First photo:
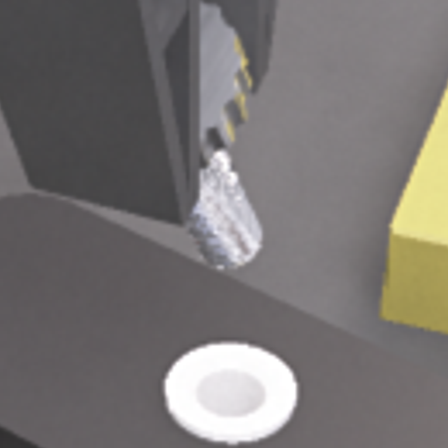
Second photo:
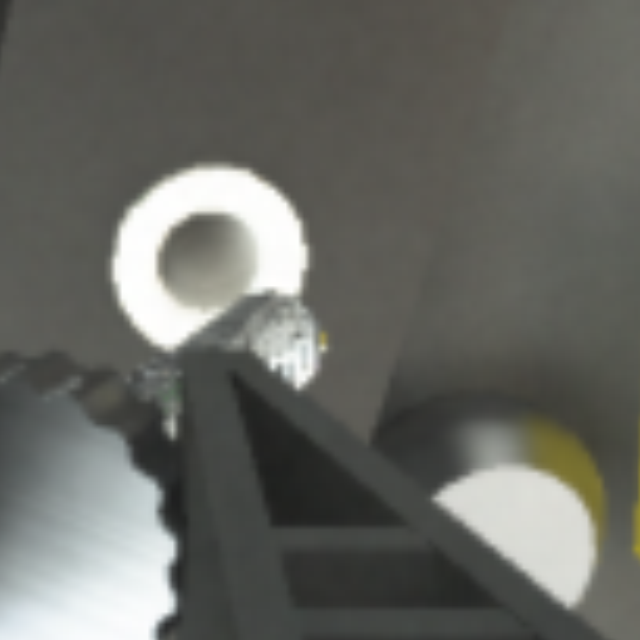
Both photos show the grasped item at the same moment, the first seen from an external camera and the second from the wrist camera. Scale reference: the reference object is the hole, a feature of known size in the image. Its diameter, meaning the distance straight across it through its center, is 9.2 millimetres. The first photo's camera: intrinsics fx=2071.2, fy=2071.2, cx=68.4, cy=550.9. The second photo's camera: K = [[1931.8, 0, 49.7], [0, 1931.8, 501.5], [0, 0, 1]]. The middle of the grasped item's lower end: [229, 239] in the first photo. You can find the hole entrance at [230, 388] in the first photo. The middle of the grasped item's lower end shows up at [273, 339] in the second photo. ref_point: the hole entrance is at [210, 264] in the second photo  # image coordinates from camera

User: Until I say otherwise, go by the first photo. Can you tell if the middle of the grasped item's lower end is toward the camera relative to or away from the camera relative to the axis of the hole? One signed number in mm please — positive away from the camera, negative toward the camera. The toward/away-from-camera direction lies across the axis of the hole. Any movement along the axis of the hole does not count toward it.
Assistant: 0
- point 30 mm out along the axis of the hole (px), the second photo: [290, 383]
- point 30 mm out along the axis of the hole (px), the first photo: [242, 202]
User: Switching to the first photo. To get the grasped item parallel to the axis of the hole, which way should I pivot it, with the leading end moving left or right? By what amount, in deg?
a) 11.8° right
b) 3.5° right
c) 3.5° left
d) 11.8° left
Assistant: d
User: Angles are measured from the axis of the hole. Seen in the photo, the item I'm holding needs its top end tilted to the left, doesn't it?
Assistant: No
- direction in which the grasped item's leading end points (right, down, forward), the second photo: [0.42, -0.32, 0.85]
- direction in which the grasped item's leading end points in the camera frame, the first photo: [0.26, 0.22, 0.94]
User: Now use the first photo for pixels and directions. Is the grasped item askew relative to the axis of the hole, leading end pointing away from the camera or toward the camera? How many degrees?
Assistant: away, 29.4°
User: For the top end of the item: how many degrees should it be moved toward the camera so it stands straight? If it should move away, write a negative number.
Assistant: -29.4°
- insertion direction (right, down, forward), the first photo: [0.01, 0.67, 0.75]
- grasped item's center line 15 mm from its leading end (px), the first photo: [205, 190]
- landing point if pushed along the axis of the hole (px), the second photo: [211, 249]
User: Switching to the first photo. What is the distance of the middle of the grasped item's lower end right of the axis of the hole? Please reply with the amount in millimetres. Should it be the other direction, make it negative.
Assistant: -1
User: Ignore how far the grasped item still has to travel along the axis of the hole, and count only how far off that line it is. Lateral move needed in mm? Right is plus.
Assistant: 1 mm
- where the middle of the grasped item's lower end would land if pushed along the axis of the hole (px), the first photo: [221, 385]
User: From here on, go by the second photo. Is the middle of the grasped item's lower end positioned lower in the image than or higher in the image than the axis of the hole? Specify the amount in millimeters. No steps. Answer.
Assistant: higher, 1 mm
